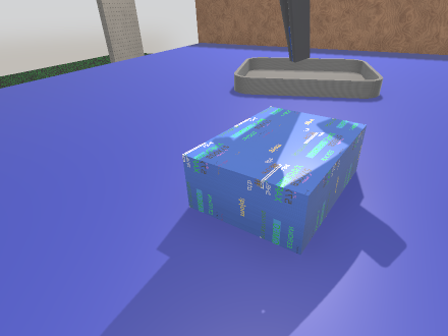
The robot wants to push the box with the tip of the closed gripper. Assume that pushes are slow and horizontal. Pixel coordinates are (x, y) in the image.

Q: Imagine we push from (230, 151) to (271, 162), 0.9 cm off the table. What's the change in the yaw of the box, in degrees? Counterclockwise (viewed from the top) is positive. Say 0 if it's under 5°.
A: -16
